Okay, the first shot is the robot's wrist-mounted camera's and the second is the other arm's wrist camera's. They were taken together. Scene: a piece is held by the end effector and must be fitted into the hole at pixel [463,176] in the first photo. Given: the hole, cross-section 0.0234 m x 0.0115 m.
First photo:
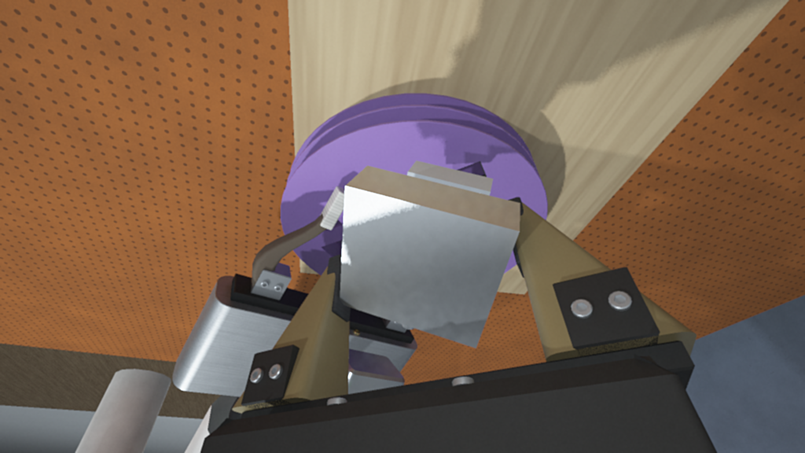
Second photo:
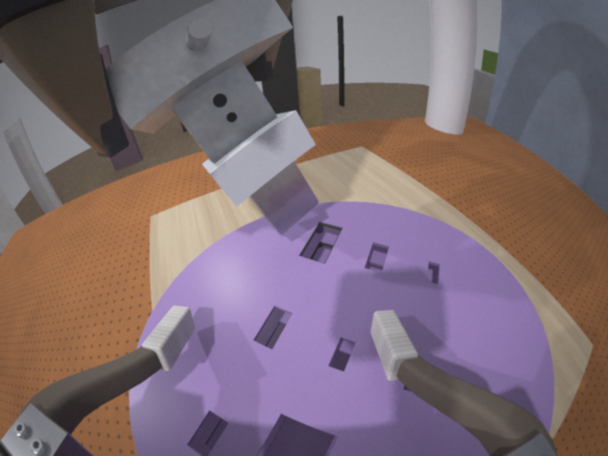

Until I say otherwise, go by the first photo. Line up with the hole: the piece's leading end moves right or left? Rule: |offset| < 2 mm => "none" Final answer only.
right
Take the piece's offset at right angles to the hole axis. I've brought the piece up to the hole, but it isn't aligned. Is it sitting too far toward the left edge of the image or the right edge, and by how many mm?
The left edge, 4.0 mm
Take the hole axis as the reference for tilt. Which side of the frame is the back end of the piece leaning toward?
Left
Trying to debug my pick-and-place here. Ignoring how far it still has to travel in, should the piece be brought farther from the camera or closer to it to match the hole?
Farther
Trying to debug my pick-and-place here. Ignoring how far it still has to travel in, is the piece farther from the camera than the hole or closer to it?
Closer
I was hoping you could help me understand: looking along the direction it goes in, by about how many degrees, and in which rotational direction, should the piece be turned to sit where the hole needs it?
32° counterclockwise
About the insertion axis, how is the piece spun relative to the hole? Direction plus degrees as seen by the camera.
CW 32°
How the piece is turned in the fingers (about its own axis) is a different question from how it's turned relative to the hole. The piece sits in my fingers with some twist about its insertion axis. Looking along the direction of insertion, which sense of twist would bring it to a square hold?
Counterclockwise
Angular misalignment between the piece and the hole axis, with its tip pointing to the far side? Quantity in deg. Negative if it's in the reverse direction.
22
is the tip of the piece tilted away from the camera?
yes
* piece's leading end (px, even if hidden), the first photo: [456, 178]
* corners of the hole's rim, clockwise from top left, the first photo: [440, 176], [479, 162], [485, 176], [447, 189]
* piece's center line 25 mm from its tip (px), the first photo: [447, 198]
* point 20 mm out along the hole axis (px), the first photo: [467, 200]
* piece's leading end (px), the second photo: [295, 215]
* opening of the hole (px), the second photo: [322, 241]
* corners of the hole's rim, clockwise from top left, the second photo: [320, 222], [341, 228], [324, 262], [300, 255]
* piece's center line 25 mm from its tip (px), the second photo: [265, 171]
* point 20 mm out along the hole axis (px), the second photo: [321, 207]
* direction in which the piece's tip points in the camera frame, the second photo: [0.47, 0.68, 0.56]
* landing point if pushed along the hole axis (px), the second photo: [298, 236]
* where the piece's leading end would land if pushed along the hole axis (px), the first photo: [453, 162]
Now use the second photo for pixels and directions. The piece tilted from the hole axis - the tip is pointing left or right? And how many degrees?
25° right
